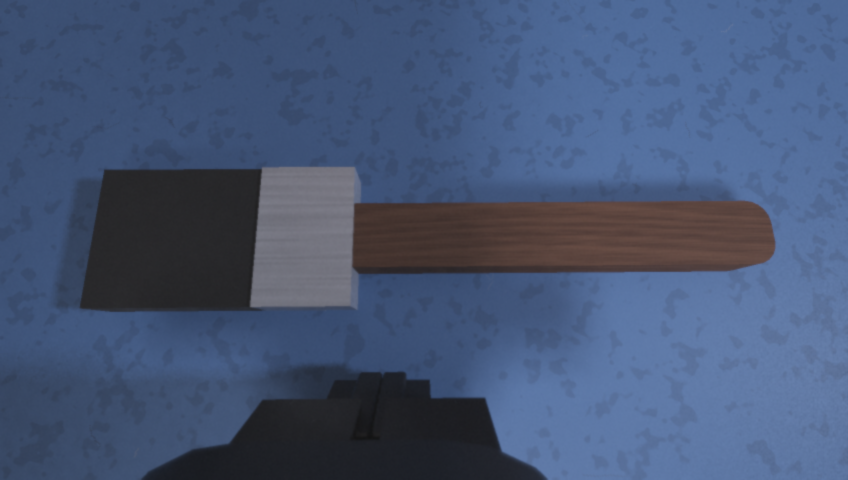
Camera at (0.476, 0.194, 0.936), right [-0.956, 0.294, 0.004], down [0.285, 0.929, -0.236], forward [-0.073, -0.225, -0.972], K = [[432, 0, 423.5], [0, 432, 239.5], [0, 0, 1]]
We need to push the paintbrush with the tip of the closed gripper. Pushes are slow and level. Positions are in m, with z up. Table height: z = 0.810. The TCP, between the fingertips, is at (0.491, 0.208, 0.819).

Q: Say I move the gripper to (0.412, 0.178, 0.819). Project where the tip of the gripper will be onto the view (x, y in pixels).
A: (622, 220)

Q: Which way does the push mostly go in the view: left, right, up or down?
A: right

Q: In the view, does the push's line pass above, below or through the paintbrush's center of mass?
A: Below it

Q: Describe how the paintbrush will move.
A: It slides, and turns counterclockwise by about 10° (seen from above).
